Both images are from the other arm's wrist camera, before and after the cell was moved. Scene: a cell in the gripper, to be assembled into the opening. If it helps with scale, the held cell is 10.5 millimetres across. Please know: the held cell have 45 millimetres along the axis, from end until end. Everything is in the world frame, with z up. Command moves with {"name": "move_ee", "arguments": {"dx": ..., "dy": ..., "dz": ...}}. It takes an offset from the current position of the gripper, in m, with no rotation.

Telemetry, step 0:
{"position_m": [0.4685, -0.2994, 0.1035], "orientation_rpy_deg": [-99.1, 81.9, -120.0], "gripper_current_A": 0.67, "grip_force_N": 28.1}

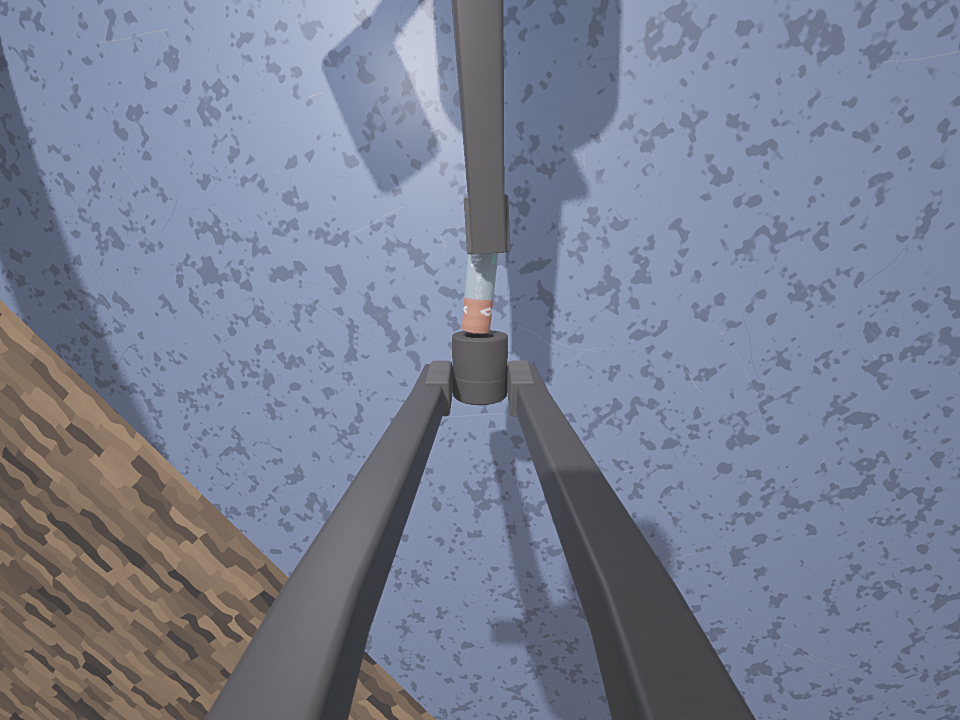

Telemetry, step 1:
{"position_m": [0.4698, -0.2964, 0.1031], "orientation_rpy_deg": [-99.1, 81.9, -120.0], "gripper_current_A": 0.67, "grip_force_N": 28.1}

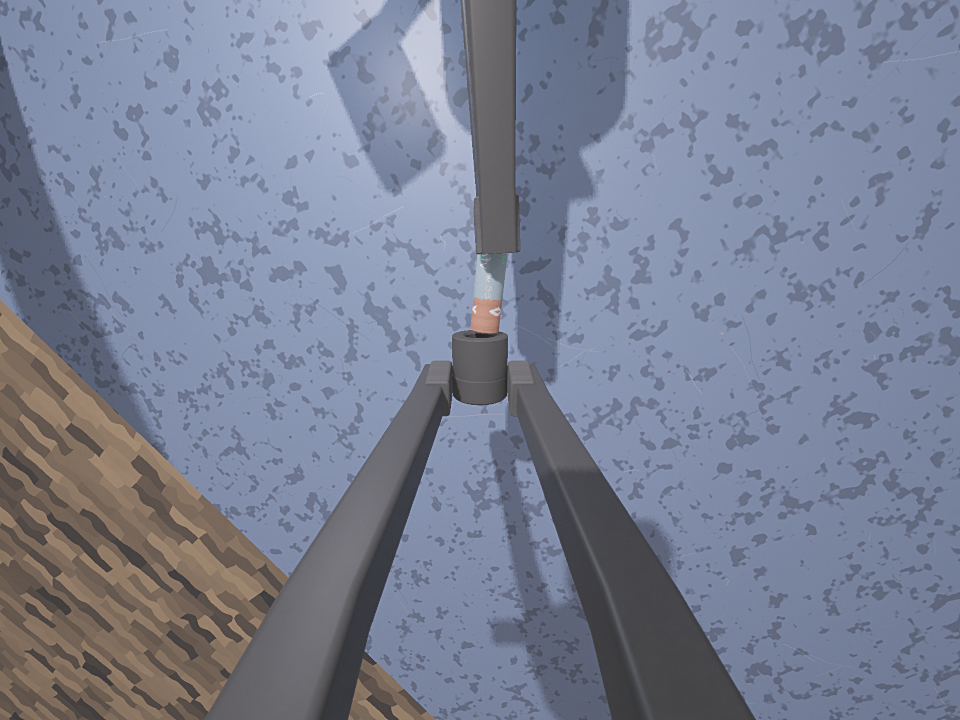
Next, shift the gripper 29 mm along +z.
{"name": "move_ee", "arguments": {"dx": 0.0000, "dy": 0.0000, "dz": 0.0290}}
